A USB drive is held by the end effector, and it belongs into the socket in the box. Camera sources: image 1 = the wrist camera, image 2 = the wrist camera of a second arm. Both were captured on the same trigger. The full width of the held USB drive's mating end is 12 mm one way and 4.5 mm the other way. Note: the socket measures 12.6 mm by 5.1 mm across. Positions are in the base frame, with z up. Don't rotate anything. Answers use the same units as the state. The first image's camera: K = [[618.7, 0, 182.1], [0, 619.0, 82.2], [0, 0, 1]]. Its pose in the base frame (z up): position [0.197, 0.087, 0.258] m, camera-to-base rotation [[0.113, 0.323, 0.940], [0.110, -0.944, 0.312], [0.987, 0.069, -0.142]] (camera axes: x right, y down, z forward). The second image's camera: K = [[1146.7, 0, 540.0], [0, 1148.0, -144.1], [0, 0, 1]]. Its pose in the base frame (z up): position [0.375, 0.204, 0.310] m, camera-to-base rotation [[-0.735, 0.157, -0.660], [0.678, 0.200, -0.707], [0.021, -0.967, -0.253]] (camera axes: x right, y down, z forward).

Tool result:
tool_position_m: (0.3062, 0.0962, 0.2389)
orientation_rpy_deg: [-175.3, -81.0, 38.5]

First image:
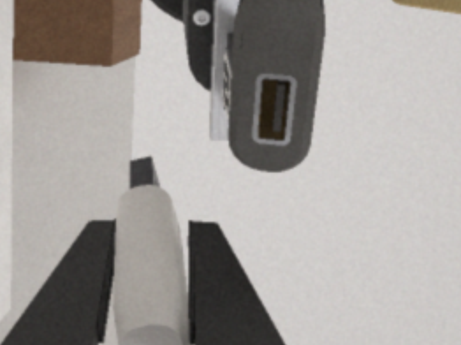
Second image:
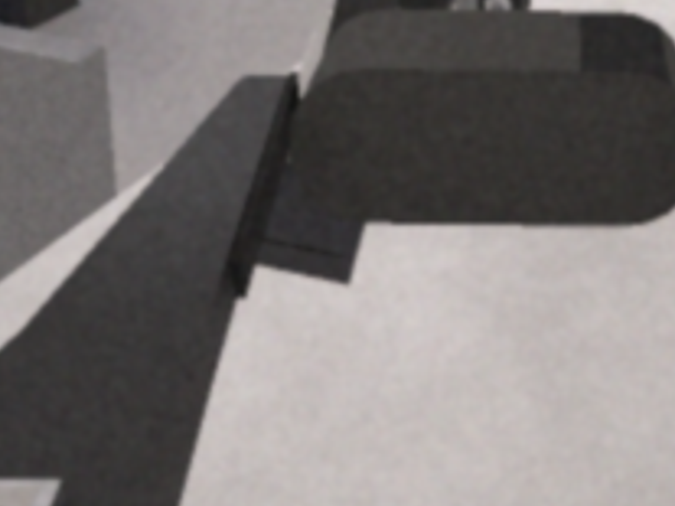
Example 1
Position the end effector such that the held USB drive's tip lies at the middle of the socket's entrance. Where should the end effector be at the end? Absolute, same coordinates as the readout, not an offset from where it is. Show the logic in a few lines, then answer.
Now at (0.3062, 0.0962, 0.2389)
Move by (-0.0130, 0.0130, 0.0236)
x: 0.3062 - 0.0130 = 0.2932
y: 0.0962 + 0.0130 = 0.1092
z: 0.2389 + 0.0236 = 0.2625
Answer: (0.2932, 0.1092, 0.2625)
